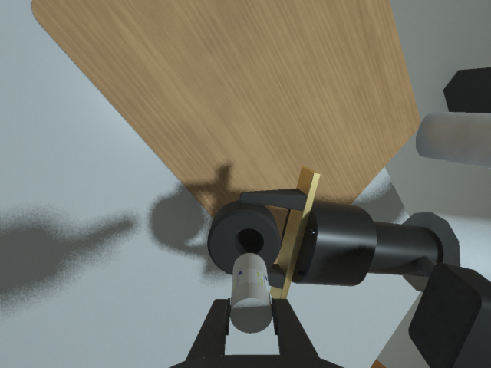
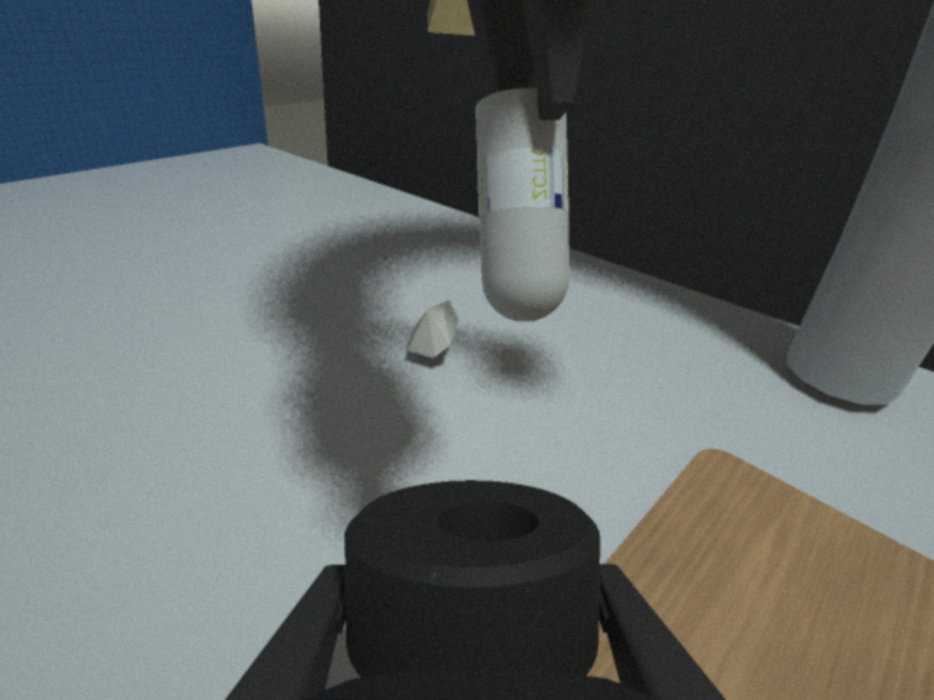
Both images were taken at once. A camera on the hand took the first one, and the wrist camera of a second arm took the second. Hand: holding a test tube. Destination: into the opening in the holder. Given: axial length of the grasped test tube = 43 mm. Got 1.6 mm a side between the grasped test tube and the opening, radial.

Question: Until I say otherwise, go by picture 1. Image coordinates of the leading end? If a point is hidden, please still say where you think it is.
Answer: (249, 261)
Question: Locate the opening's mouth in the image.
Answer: (249, 242)
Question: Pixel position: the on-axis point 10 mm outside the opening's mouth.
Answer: (249, 248)
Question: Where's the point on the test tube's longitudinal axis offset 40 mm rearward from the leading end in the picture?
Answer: (251, 311)
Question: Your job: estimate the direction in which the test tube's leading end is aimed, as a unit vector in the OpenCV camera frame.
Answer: [0.00, -0.28, 0.96]
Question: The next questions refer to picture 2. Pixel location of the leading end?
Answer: (526, 321)
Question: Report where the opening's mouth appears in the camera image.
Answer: (487, 519)
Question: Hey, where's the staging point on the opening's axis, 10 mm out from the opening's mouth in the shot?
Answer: (487, 472)
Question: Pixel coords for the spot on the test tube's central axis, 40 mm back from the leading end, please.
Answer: (520, 121)
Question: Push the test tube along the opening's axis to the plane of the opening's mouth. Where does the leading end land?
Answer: (524, 516)
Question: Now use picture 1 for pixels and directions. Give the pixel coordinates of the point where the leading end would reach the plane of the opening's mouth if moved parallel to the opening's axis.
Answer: (248, 231)
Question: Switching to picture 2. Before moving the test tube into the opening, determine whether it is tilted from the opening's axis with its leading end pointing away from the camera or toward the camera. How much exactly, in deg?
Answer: away, 1°
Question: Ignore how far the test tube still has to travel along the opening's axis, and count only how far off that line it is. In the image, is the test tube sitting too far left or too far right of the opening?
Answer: Right
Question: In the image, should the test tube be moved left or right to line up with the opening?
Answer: Left
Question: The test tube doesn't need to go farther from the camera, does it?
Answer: No, it doesn't.
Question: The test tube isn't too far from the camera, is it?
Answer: Yes, it is.
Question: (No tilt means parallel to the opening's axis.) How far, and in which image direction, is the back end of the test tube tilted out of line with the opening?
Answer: 2° to the left
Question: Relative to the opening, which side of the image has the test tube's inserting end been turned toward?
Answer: Right
